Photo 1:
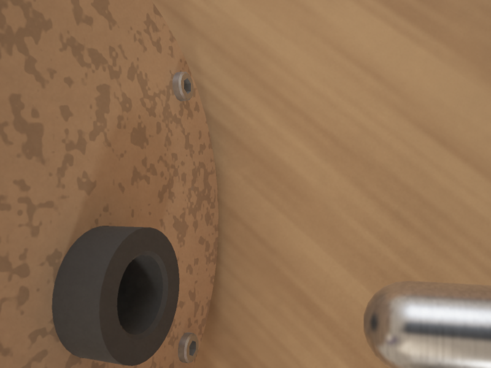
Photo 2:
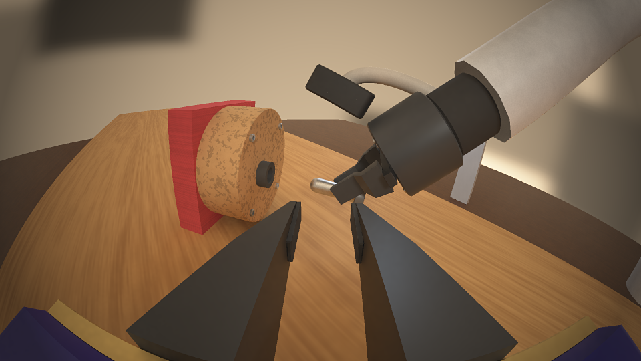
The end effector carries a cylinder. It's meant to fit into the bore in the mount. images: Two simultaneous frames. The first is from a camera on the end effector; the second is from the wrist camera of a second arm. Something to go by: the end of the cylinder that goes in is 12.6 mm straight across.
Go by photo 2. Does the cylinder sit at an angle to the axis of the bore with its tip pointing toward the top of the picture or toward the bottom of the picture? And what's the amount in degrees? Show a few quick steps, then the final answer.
Tip at (310, 183)
30 mm back along its center line: (344, 192)
If it were straight, that would be at (345, 189)
The difference has a component of 3.1 px toward the bottom of the picture
At about 1.19 px/mm, that's 3.1 / 1.19 = 2.6 mm
Its tail end leans asin(2.6 / 30) = 5° that way, so its tip points toward the top of the picture
Answer: 5° up
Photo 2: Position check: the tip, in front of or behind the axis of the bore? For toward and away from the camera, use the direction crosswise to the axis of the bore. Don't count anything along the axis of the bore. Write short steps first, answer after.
Photo 2: tip at (310, 183), bore at (270, 175)
Photo 1: tip at (363, 323), bore at (144, 294)
Let g be the gap along the axis, d the offset away from photo 2's camera, and s the offset downward in photo 2
s ≈ 0.9 mm
In photo 2 it looks 34.6 mm out along the axis: 0.94 g + 0.34 d = 34.6
In photo 1 it looks 0.9 mm across the axis (down is positive): -1.0 d + 0.1 s = 0.9
Solving: g = 37.1 mm, d = -0.8 mm
Answer: In front
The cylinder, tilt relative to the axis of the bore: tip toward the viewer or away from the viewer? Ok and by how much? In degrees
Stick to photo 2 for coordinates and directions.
2° toward
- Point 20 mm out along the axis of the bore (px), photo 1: (251, 305)
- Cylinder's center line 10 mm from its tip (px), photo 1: (439, 329)
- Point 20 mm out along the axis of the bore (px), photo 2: (291, 178)
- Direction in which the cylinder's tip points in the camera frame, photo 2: [-0.96, -0.26, 0.11]
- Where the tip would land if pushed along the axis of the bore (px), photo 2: (270, 176)
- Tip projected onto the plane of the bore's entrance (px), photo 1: (146, 299)
